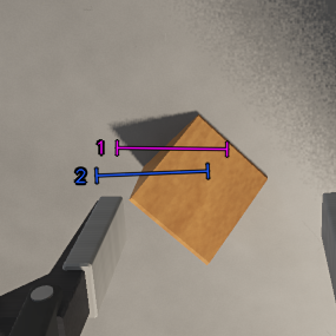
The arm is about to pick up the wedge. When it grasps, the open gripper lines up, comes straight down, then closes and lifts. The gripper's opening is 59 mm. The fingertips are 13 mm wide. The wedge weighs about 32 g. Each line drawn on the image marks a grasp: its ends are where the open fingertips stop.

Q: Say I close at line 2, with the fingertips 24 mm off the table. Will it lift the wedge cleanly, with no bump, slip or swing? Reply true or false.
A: false
